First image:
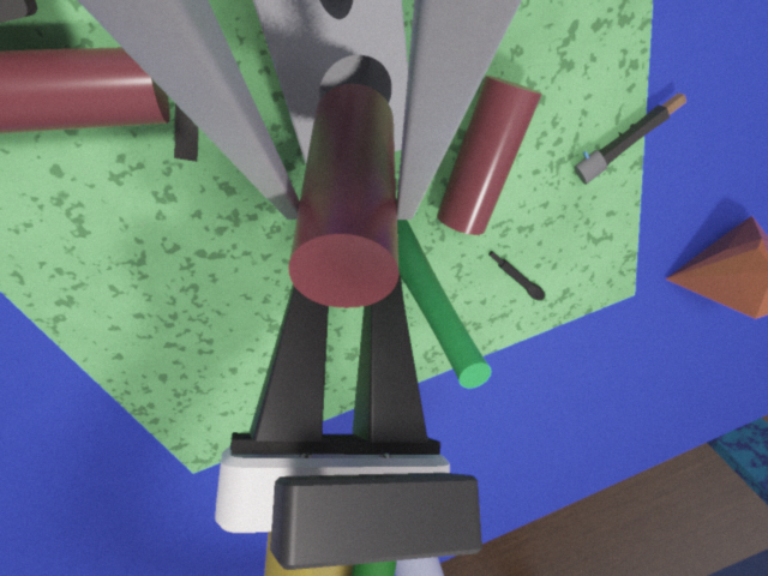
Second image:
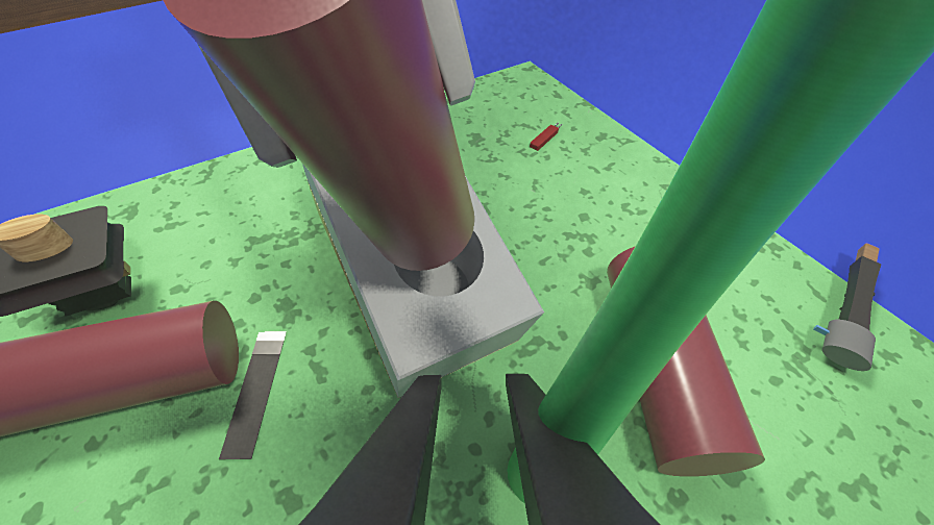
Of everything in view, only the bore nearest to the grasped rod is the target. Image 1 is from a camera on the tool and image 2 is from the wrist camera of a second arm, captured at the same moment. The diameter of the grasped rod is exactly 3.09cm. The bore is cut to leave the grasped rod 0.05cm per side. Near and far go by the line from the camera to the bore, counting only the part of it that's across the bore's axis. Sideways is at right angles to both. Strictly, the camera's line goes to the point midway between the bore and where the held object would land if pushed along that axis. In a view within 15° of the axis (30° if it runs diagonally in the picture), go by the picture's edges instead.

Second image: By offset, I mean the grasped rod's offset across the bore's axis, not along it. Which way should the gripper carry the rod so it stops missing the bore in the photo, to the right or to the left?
It should carry it to the right.
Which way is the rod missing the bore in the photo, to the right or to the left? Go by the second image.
It's missing it to the left.
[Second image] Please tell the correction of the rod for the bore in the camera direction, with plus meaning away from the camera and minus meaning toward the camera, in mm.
+2.0 mm
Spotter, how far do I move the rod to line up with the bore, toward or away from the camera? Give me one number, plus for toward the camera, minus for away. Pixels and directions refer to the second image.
-2.0 mm
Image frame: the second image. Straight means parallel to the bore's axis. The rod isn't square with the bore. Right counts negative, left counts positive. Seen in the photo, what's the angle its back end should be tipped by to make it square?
-15°
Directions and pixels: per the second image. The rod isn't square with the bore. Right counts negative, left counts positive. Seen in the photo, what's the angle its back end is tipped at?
15°
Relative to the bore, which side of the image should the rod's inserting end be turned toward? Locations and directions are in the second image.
Left
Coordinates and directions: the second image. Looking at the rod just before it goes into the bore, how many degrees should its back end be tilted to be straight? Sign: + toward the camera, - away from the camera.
-7°
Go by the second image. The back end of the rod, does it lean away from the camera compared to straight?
No
